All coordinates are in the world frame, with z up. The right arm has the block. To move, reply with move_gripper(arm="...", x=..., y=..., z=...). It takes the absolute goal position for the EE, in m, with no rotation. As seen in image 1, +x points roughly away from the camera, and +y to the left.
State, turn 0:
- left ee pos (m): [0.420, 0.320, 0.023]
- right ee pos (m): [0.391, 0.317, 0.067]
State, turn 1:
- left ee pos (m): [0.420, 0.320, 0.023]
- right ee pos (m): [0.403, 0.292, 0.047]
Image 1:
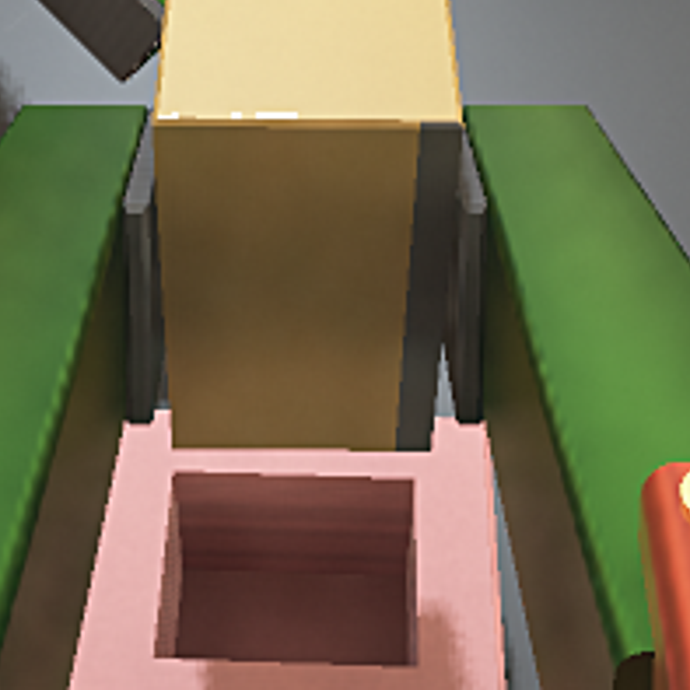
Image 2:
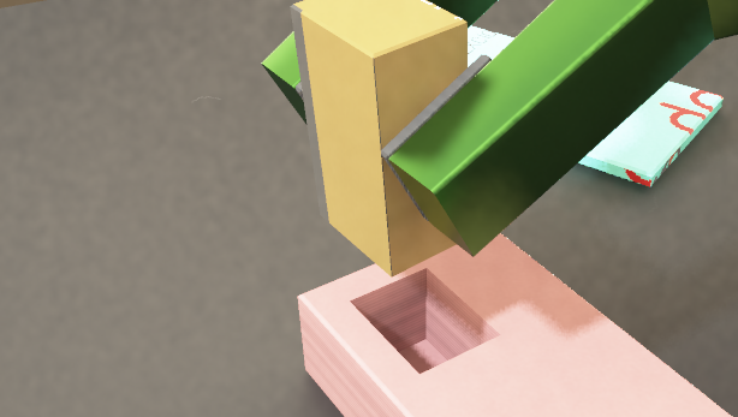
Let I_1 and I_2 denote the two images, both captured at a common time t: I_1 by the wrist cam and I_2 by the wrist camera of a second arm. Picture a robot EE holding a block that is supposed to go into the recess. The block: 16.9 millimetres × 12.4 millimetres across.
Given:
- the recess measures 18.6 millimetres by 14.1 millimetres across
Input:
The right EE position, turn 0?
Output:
[0.391, 0.317, 0.067]

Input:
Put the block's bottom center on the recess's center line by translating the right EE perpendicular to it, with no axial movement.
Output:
move_gripper(arm="right", x=0.399, y=0.293, z=0.047)
